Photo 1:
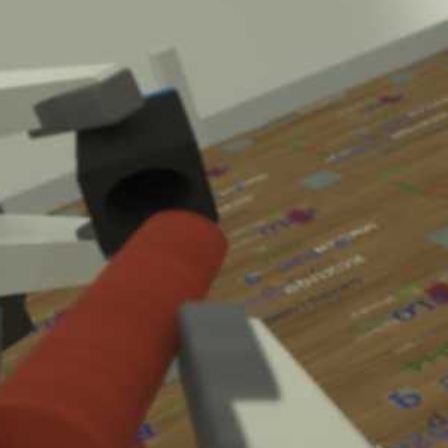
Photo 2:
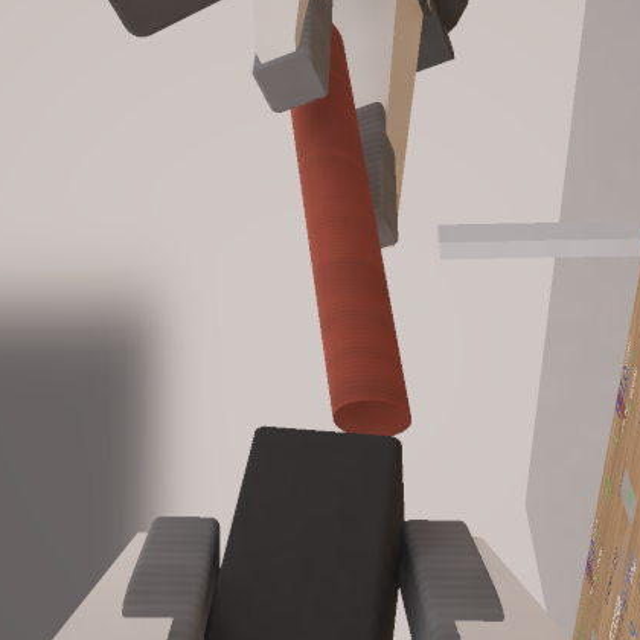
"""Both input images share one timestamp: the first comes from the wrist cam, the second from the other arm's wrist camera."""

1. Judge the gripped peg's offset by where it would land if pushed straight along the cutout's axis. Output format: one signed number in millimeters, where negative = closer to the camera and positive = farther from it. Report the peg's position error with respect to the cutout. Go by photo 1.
2.6
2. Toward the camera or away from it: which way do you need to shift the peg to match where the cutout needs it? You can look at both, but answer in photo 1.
Toward
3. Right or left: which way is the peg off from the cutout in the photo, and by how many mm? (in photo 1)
Right, 4.2 mm
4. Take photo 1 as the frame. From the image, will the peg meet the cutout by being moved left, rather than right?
Yes
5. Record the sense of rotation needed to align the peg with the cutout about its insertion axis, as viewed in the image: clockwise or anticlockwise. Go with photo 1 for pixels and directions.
anticlockwise
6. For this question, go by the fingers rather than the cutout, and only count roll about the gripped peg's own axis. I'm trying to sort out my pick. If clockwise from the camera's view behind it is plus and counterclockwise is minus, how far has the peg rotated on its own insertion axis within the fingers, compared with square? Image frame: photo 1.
8°
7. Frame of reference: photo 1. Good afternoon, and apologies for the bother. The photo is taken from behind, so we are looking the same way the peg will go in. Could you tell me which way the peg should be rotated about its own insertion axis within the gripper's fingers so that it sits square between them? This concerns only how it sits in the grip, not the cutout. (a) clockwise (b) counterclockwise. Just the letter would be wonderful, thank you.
b
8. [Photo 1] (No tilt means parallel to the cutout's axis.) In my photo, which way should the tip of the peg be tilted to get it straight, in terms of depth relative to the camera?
Toward the camera
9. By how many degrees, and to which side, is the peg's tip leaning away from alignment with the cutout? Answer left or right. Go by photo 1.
15 degrees, right
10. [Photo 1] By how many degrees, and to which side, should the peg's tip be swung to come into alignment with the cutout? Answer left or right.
15 degrees, left
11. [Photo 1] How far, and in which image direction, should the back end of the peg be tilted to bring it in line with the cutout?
15° to the right
